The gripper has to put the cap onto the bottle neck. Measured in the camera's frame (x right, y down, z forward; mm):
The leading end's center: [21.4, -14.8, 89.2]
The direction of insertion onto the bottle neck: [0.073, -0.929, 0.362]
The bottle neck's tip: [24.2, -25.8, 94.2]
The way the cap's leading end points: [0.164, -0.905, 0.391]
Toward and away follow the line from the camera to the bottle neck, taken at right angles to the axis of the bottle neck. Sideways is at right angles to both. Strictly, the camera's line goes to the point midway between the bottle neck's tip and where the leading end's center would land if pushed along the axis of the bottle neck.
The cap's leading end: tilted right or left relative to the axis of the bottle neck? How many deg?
5° right

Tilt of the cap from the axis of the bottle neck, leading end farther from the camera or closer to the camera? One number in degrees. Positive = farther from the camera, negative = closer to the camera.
3

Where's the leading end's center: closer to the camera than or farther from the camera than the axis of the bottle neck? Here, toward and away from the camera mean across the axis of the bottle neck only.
Closer

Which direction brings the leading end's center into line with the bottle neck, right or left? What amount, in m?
0.0017 m right
